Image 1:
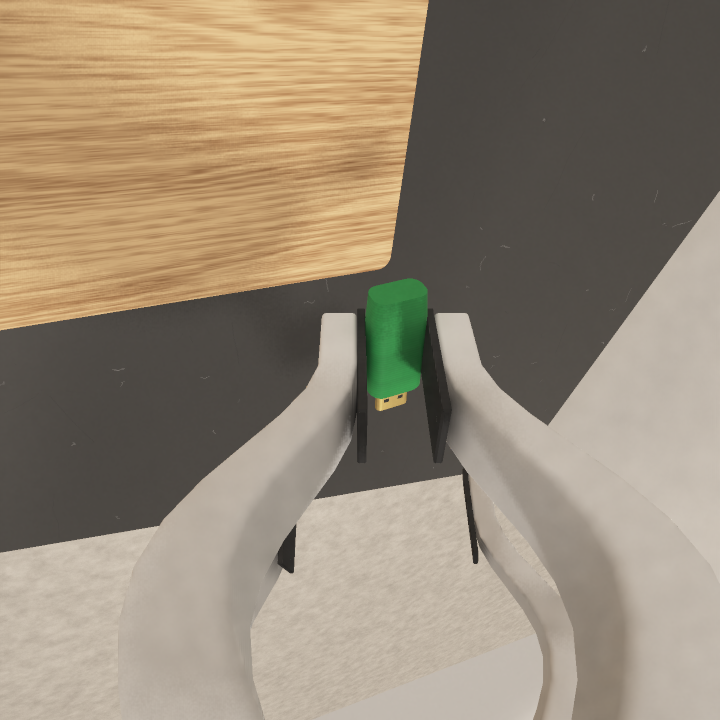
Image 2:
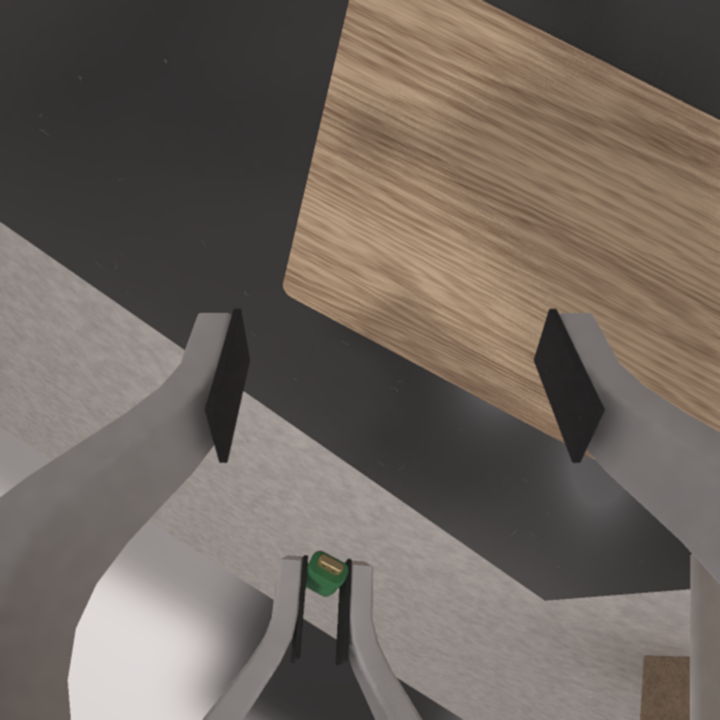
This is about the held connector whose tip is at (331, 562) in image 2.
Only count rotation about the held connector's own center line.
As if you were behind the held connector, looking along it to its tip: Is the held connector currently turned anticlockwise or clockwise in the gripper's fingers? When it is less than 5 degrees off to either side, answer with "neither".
Anticlockwise

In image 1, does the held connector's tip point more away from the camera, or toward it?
Away

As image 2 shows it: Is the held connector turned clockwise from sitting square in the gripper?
Yes
